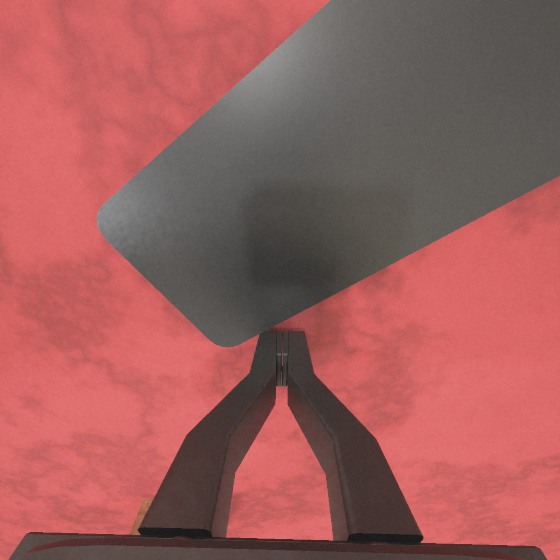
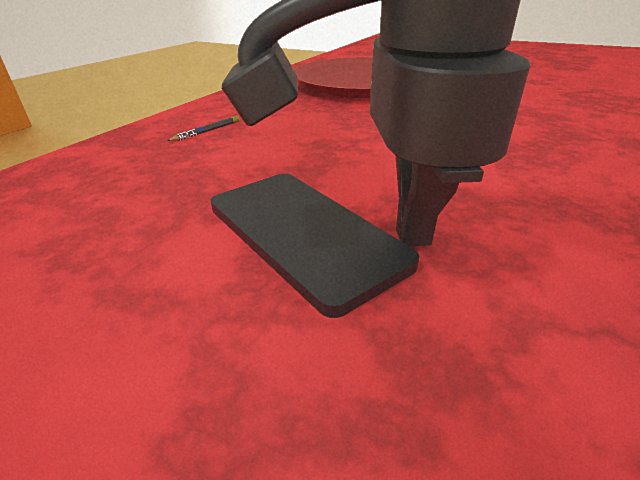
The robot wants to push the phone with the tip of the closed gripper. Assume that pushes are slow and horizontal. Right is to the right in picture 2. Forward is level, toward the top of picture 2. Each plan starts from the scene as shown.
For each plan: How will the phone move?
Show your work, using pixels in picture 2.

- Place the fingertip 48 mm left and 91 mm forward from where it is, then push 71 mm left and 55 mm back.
Center of mass: (303, 229)
Path: (337, 178) to (245, 212)
Looking along the push, its line passes 47 mm right of the center of mass.
Pushing on the right turns it counterclockwise.
Answer: It slides, and turns counterclockwise by about 40° (seen from above).

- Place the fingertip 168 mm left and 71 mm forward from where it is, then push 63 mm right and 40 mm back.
Center of mass: (303, 229)
Path: (193, 191) to (263, 215)
The line of the push goes through the center of mass.
That leaves almost no lever to turn it.
Answer: It slides along with almost no turn.

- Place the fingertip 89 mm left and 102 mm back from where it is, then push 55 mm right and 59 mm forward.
Center of mass: (303, 229)
Path: (263, 365) to (368, 279)
Looking along the push, its line passes 66 mm right of the center of mass.
Pushing on the right turns it counterclockwise.
Answer: It slides, and turns counterclockwise by about 25° (seen from above).

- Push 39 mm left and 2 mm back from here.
Center of mass: (303, 229)
Path: (413, 237) to (356, 239)
Looking along the push, its line passes 16 mm left of the center of mass.
Pushing on the left turns it clockwise.
Answer: It slides, and turns clockwise by about 15° (seen from above).

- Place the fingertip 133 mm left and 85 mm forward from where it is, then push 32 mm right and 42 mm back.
Center of mass: (303, 229)
Path: (238, 182) to (270, 206)
Looking along the push, its line passes 1 mm right of the center of mass.
That leaves almost no lever to turn it.
Answer: It slides along with almost no turn.

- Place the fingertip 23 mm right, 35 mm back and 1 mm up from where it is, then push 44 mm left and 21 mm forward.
Center of mass: (303, 229)
Path: (462, 268) to (383, 248)
The line of the push goes through the center of mass.
That leaves almost no lever to turn it.
Answer: It slides along with almost no turn.
